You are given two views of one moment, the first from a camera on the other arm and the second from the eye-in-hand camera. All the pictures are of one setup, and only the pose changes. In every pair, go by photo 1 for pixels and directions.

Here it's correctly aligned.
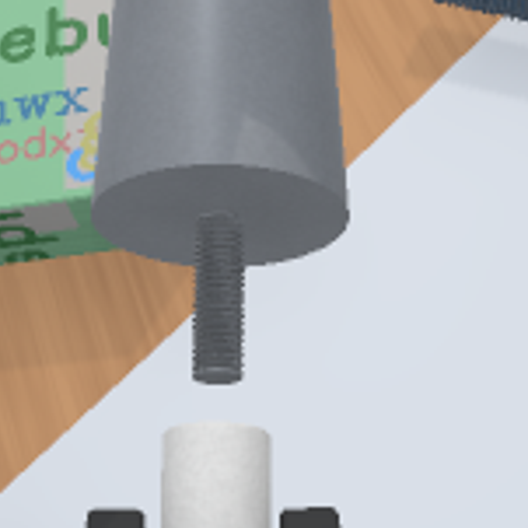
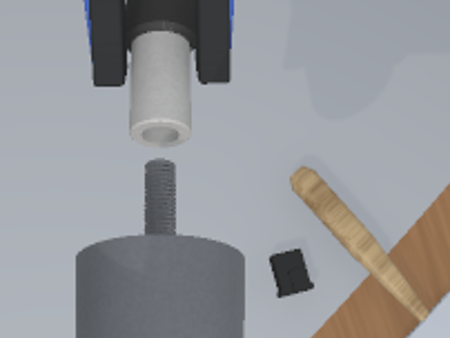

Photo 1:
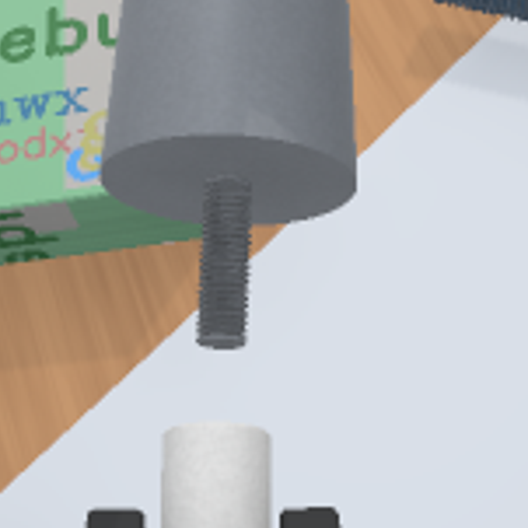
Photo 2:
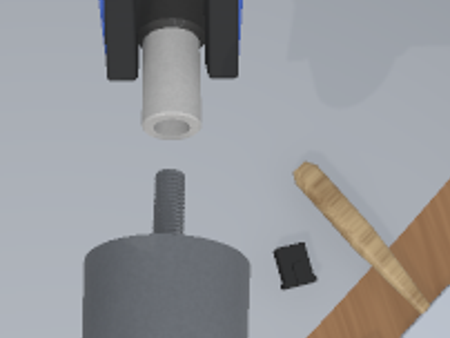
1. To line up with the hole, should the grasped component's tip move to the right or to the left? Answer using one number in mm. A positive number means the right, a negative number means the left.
0
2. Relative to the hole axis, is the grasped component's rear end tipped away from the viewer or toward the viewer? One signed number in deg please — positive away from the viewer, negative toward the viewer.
-5
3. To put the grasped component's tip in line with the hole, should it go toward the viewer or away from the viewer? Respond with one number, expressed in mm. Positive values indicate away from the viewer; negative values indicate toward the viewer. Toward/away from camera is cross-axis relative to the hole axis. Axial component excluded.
0
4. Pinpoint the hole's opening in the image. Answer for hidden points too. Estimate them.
(216, 433)
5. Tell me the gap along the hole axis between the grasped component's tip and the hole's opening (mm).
11 mm

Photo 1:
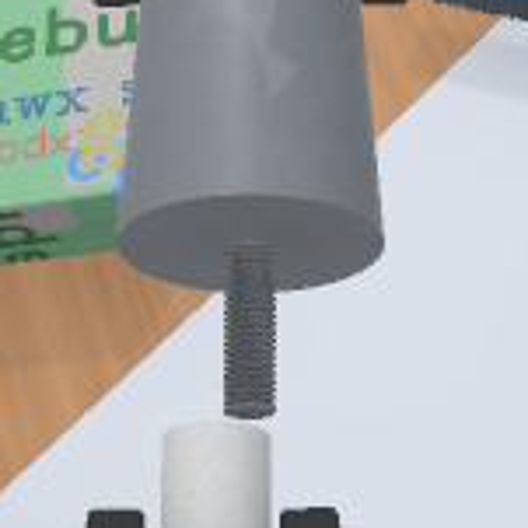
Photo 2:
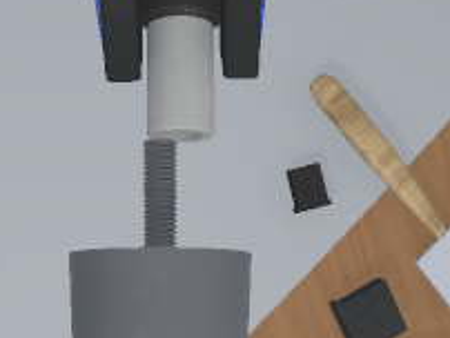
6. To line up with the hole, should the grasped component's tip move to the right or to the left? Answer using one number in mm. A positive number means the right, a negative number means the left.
-4
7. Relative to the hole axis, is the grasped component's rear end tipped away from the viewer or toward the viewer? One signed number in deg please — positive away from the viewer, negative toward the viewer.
-1
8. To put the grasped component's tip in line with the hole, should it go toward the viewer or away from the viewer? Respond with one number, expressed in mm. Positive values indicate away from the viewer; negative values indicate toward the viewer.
+3
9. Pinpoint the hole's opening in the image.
(216, 433)
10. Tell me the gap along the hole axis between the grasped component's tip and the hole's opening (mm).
2 mm

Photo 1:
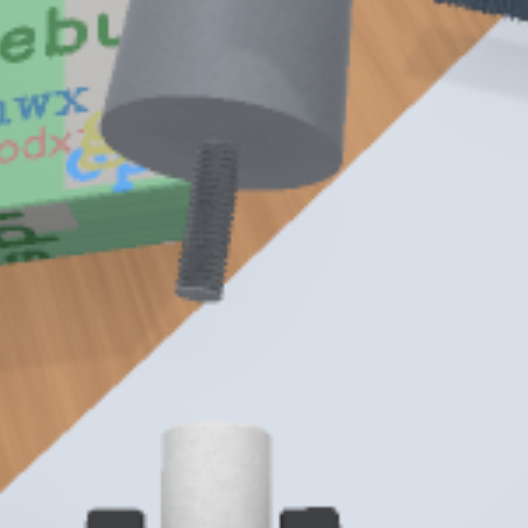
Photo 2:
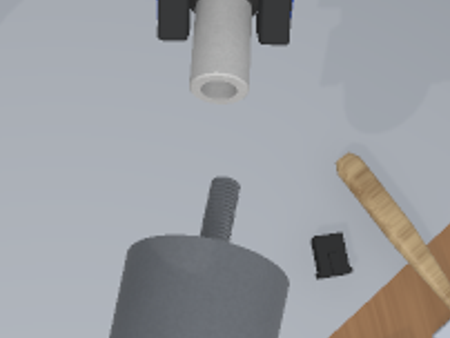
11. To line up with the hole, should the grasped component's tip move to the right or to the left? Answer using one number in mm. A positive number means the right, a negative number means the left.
+2
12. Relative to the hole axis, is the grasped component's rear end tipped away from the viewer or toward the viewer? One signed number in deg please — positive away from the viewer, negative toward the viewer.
-6
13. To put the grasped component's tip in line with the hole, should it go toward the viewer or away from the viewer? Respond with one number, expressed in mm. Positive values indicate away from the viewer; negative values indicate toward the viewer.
-5
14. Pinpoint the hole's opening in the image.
(216, 433)
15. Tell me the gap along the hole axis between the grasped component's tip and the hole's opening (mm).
18 mm

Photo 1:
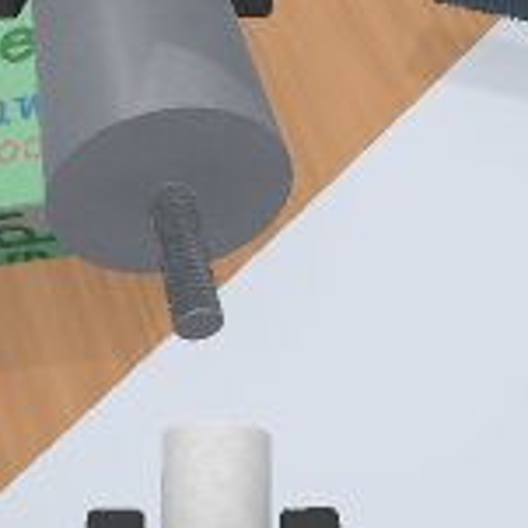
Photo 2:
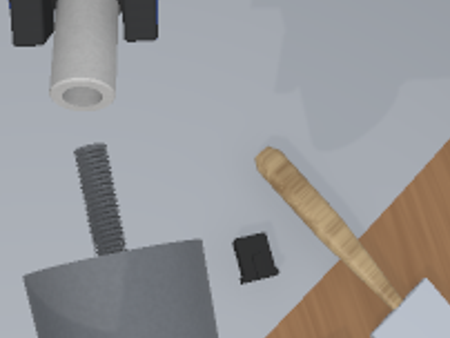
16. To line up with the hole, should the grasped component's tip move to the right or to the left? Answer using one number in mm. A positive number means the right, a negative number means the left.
+2
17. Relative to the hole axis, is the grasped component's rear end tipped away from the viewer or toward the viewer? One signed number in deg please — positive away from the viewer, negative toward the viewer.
+16
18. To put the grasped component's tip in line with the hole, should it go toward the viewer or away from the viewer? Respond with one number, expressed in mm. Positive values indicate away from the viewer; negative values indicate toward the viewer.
+3
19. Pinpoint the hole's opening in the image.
(216, 433)
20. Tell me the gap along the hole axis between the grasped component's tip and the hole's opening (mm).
12 mm

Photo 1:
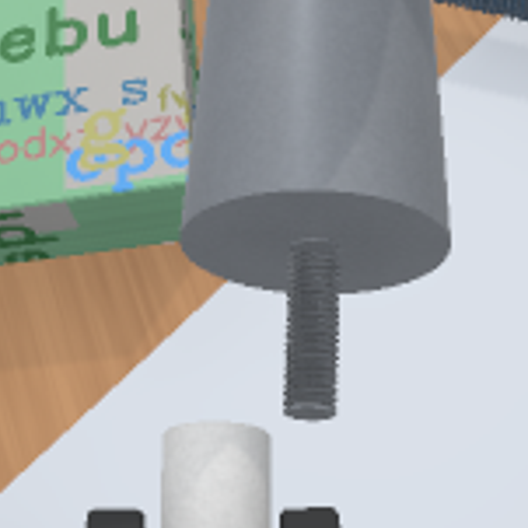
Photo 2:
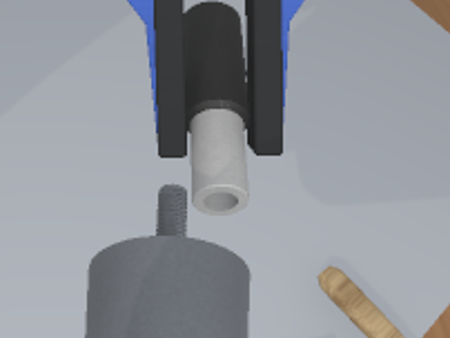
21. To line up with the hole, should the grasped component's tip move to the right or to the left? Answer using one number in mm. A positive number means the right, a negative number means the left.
-10
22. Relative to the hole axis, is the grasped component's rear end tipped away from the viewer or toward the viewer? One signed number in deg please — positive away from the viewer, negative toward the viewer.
0
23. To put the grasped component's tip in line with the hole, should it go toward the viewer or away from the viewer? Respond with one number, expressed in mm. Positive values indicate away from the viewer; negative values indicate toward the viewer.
+5
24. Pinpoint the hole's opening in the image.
(216, 433)
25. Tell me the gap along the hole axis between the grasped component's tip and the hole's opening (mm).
1 mm
